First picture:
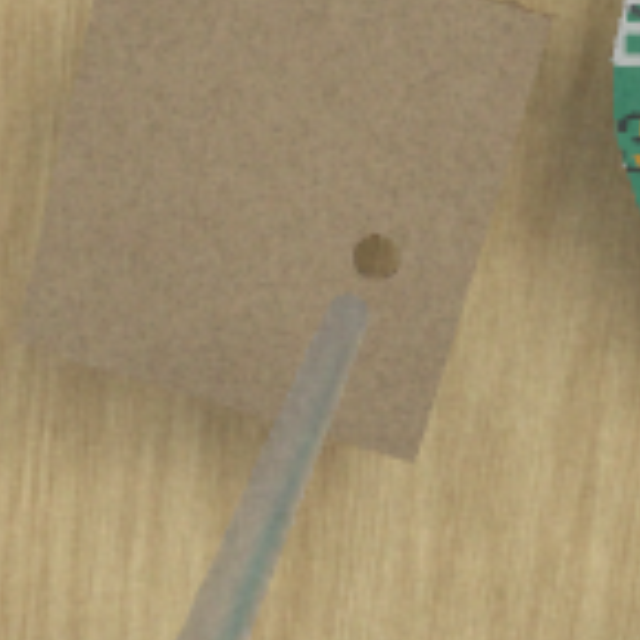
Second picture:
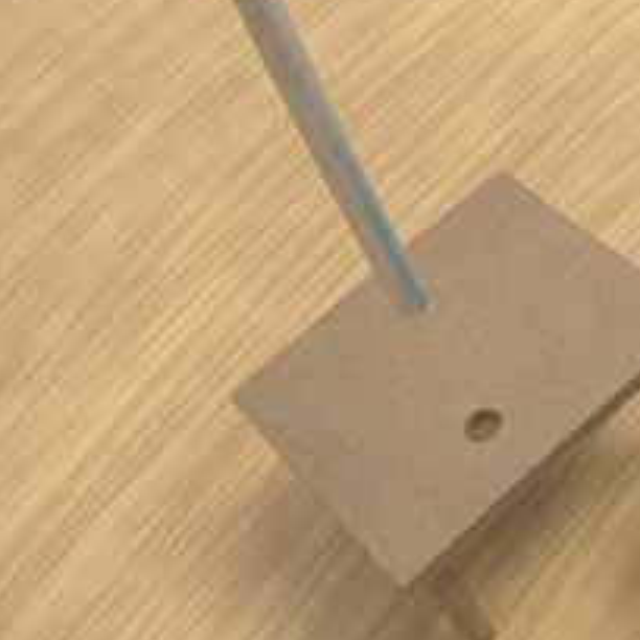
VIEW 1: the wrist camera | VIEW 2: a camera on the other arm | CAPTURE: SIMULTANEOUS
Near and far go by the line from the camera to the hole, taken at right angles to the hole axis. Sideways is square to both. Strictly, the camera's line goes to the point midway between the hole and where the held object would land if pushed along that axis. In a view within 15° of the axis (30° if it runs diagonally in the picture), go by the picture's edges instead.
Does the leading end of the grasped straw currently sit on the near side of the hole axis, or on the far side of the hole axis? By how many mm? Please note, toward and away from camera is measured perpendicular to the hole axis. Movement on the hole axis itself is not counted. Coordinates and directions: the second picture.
Far side, 0.5 mm

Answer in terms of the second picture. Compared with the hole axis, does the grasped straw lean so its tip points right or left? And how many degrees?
0 degrees

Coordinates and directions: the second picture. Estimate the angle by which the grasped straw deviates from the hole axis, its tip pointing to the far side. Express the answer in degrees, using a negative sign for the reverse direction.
0
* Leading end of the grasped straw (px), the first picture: (347, 315)
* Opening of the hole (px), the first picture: (376, 258)
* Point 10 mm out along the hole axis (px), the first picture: (368, 277)
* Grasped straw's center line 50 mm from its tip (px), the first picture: (290, 453)
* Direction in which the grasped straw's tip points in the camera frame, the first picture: [0.10, -0.34, 0.94]
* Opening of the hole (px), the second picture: (482, 425)
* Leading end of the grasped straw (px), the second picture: (412, 303)
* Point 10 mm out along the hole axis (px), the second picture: (459, 385)
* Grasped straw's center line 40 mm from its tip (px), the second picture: (299, 85)
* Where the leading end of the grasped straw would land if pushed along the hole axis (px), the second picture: (480, 424)
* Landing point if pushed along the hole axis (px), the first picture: (373, 257)
